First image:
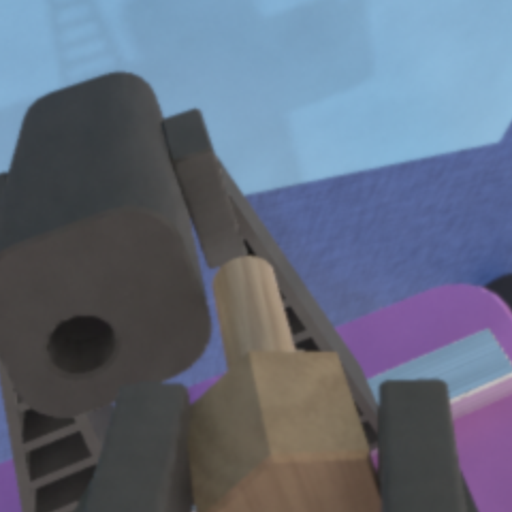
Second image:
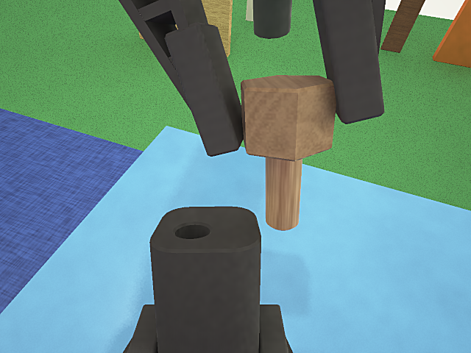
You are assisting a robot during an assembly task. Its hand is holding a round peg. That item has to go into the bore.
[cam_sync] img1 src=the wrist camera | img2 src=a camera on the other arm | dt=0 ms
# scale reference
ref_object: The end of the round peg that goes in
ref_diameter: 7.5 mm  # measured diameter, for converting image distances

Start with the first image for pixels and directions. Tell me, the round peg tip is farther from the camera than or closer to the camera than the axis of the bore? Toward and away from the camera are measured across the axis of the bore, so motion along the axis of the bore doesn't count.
Closer
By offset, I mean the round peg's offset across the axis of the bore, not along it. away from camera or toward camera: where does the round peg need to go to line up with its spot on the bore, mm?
away from camera, 6 mm
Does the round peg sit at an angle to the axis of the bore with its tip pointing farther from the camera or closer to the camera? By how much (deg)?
13 deg closer
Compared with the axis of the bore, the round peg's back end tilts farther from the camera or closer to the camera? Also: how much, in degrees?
13 deg farther
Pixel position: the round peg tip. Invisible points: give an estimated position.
[242, 275]
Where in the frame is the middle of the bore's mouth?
[81, 347]
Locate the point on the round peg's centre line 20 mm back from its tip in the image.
[273, 412]
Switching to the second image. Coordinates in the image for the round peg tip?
[281, 223]
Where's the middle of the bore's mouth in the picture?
[192, 229]
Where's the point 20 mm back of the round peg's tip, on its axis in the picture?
[284, 140]
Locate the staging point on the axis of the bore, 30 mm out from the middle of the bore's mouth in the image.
[187, 91]
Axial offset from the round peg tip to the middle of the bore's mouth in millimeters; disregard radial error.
1 mm
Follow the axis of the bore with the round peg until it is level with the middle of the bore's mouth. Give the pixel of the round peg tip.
[281, 226]
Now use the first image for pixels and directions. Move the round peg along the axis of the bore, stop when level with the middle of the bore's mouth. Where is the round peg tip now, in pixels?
[241, 272]
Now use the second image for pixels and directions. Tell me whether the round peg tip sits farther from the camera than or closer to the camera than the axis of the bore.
Farther
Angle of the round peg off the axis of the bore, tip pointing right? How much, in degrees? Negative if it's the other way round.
+3
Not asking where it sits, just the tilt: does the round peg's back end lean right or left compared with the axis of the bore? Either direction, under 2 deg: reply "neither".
Left
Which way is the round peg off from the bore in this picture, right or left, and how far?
Right, 20 mm
